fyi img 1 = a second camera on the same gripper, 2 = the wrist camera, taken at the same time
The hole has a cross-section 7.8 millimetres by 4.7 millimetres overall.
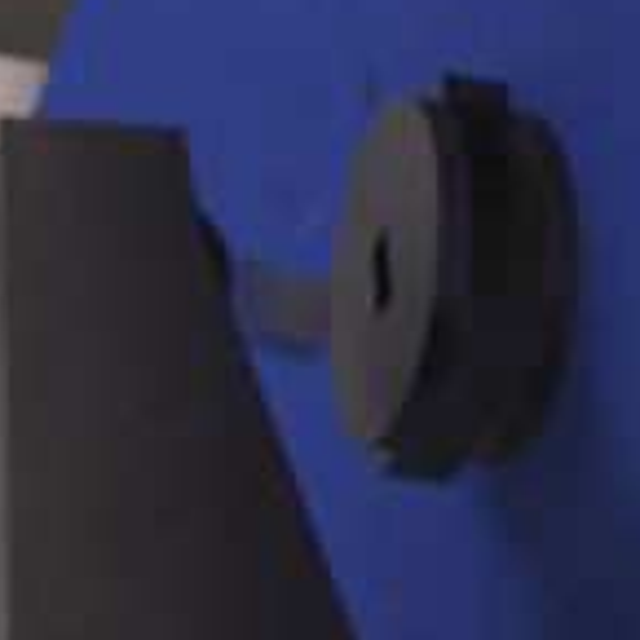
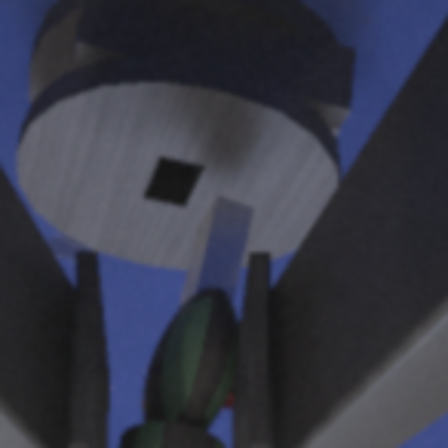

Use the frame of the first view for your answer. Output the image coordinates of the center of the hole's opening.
(382,273)
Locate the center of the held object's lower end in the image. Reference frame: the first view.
(322,324)
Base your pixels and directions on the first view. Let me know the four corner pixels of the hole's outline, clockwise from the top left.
(386,223), (393,295), (377,323), (371,252)
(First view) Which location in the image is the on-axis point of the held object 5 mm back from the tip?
(271,309)
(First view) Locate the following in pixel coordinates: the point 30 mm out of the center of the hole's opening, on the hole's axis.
(63,221)
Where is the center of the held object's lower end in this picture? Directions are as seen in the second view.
(225,216)
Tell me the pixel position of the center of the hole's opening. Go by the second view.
(173,182)
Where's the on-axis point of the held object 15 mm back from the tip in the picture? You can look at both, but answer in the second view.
(192,359)
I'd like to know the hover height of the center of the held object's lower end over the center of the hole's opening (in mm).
4.4 mm
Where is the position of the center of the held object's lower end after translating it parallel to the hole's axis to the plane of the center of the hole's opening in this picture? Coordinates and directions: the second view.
(229,175)
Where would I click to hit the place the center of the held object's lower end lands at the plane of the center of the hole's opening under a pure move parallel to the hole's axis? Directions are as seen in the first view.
(368,332)
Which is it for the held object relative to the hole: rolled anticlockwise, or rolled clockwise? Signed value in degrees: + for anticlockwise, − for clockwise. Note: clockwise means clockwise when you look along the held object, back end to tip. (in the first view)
-2
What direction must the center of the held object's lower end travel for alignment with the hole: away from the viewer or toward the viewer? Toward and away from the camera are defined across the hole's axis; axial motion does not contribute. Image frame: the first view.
toward
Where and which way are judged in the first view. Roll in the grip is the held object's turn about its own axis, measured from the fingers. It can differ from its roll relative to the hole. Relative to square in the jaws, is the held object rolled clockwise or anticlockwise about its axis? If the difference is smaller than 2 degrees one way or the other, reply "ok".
clockwise
